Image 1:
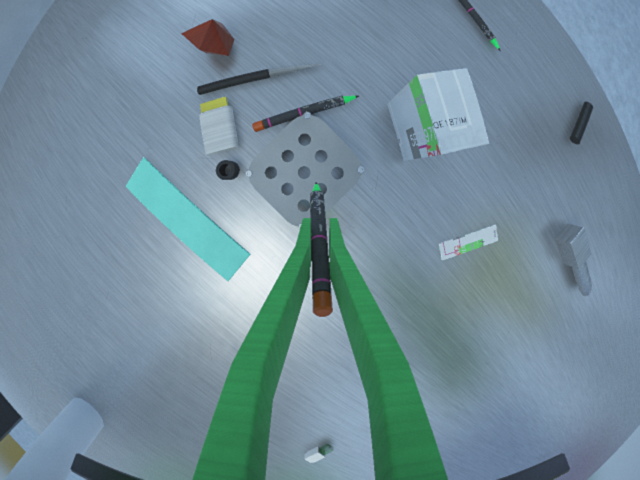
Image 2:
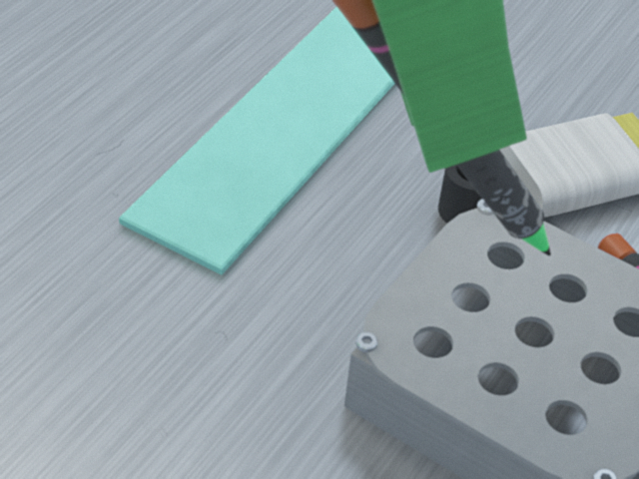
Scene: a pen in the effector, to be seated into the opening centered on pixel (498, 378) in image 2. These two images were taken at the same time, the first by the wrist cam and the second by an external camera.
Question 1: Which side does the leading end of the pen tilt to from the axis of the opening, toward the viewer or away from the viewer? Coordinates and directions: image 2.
Away
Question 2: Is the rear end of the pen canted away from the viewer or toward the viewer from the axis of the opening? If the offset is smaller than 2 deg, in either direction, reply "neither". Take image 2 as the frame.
Toward
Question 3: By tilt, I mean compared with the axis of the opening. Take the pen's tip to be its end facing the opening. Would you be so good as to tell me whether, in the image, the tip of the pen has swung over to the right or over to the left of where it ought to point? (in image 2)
It has swung 28° over to the right.
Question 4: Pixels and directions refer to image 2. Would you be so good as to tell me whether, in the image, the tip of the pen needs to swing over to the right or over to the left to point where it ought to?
It needs to swing 28° over to the left.
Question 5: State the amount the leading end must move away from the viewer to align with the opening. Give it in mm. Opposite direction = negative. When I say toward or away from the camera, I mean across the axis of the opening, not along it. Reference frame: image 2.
-5.9
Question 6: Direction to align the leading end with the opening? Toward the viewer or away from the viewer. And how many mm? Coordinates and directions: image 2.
5.9 mm toward
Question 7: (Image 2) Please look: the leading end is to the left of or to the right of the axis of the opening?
Right
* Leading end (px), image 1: [316, 182]
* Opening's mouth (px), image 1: [320, 189]
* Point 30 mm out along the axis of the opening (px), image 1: [321, 191]
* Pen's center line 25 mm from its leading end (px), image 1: [317, 207]
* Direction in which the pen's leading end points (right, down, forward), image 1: [-0.04, -0.71, 0.70]
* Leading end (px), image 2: [549, 254]
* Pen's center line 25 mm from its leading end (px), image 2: [505, 194]
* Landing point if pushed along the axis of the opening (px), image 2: [517, 364]
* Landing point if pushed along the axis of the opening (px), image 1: [316, 181]
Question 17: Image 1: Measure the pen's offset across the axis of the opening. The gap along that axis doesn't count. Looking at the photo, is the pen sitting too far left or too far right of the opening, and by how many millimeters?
Too far left, 3.5 mm
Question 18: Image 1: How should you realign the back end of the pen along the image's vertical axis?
Tilt it up
